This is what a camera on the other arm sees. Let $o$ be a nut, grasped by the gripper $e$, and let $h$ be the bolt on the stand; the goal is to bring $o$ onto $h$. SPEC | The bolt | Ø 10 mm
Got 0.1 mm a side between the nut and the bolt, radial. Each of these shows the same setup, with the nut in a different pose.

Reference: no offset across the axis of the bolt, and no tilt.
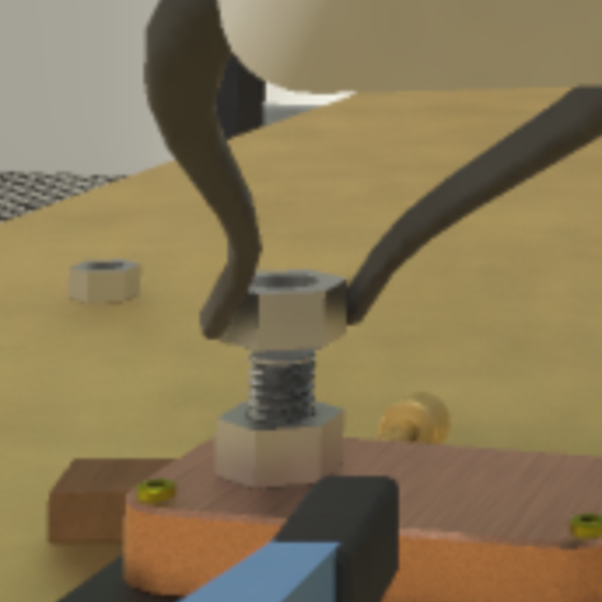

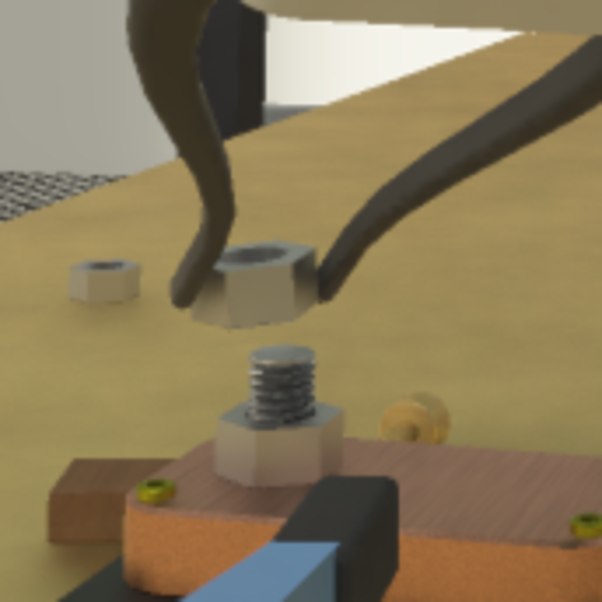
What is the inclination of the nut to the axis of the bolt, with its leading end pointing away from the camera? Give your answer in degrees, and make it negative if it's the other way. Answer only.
2.3

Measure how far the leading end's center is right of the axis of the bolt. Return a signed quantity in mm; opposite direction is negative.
-4.0

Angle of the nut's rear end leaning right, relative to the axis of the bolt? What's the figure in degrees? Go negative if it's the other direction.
-4.9
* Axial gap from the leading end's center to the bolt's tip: 6.1 mm

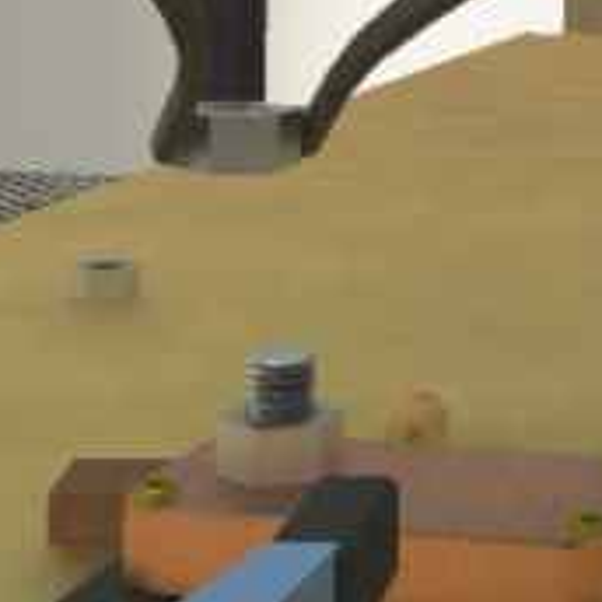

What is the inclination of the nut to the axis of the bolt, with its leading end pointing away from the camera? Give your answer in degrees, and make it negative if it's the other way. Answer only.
0.0

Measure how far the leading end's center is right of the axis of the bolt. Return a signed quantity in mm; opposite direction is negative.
-7.2

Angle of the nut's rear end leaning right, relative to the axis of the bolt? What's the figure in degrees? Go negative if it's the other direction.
0.0
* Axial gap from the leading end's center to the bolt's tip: 27.9 mm

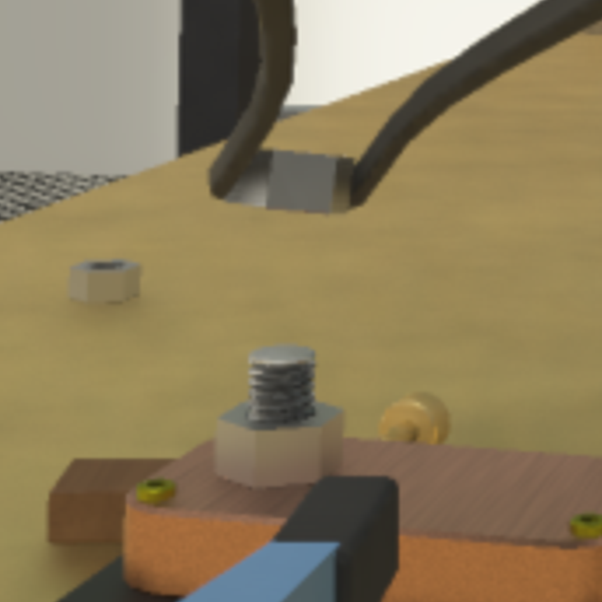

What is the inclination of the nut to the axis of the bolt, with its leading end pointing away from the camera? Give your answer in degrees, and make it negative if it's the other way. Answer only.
-7.5

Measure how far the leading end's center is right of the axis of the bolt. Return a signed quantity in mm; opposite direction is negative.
0.0

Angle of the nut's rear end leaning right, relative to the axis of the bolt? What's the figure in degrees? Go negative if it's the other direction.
6.1
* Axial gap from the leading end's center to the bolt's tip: 21.2 mm

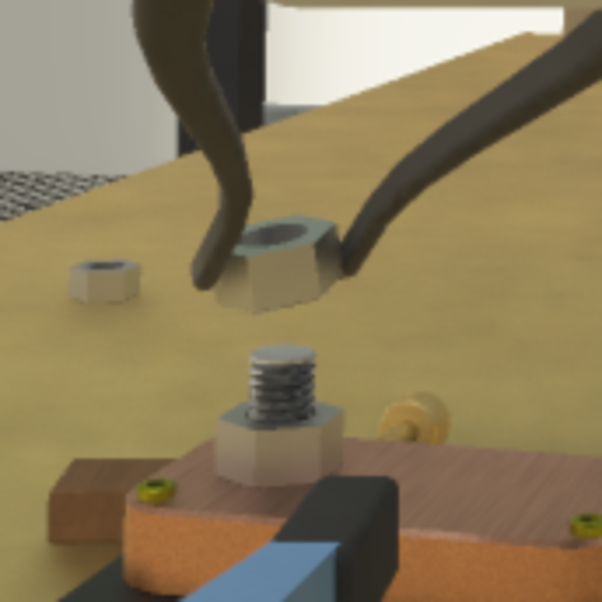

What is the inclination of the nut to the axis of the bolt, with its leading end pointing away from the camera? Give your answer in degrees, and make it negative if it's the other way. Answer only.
6.4

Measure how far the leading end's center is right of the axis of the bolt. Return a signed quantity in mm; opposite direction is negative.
-0.5

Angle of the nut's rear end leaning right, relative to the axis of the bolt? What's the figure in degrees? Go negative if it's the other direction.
-9.2
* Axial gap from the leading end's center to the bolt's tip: 9.7 mm

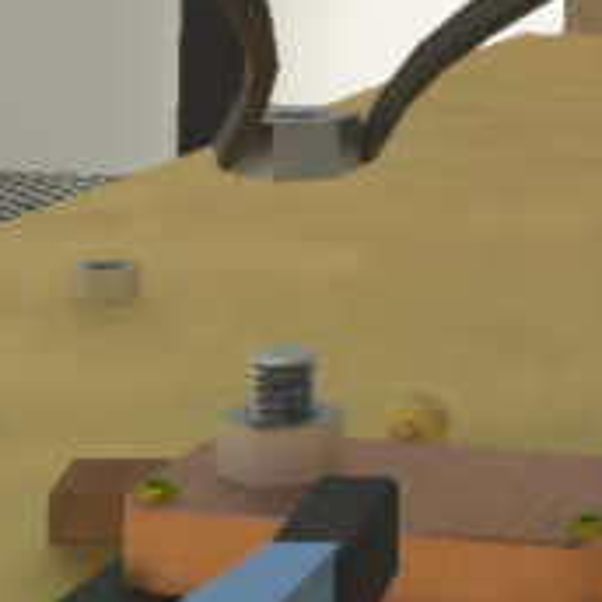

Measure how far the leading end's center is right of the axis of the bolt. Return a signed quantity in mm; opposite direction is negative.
1.5

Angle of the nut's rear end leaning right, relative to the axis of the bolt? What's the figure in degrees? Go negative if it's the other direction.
-2.0
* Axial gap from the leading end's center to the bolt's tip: 26.6 mm

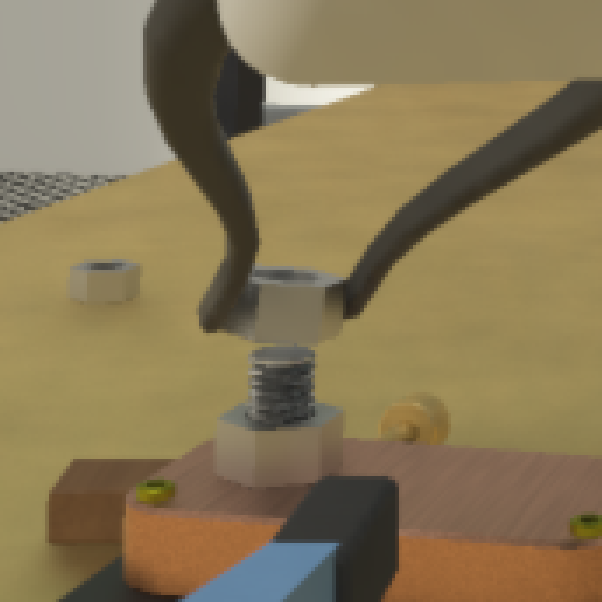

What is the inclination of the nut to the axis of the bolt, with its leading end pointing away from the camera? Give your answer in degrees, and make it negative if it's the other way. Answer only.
-1.8

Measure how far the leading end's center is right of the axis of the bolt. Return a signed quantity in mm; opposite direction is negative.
-0.6

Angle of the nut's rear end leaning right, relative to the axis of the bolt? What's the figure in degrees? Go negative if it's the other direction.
5.5
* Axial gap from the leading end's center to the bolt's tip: 2.5 mm

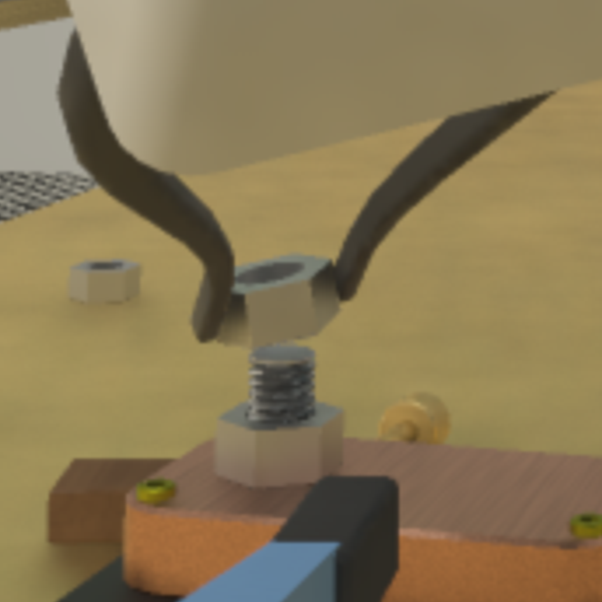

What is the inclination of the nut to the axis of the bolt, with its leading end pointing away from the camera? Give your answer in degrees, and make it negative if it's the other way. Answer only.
4.1

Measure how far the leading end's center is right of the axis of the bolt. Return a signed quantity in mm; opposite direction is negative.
-0.7

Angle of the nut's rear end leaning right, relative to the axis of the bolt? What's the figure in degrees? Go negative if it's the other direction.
-10.2
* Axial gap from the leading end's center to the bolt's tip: 3.4 mm
